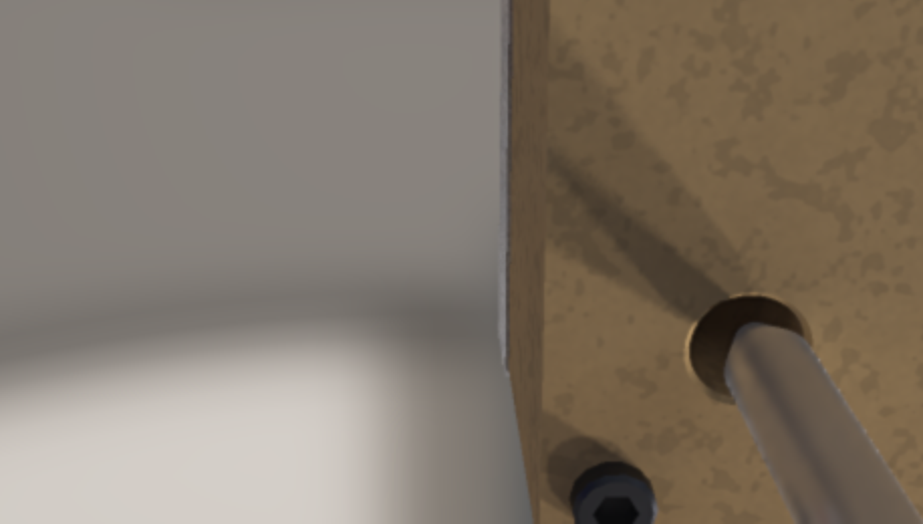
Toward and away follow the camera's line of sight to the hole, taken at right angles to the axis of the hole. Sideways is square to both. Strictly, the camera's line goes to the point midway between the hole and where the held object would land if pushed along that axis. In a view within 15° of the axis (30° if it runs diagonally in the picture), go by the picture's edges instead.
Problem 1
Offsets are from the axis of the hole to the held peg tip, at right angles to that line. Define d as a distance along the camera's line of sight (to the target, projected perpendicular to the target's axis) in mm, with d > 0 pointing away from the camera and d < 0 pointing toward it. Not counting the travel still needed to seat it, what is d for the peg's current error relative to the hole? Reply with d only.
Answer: -0.7
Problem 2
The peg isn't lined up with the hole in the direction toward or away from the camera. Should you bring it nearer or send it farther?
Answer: Farther
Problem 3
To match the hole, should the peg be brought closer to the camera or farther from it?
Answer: Farther
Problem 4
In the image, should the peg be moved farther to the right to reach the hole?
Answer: No
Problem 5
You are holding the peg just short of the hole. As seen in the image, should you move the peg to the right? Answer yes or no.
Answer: No
